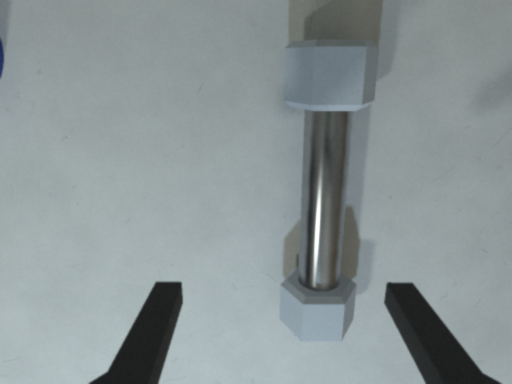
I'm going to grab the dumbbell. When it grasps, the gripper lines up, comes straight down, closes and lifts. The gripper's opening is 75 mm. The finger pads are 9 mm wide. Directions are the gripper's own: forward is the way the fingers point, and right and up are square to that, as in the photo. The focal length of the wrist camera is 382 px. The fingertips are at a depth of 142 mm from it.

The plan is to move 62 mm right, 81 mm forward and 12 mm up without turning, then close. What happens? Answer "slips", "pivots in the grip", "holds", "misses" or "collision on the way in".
collision on the way in
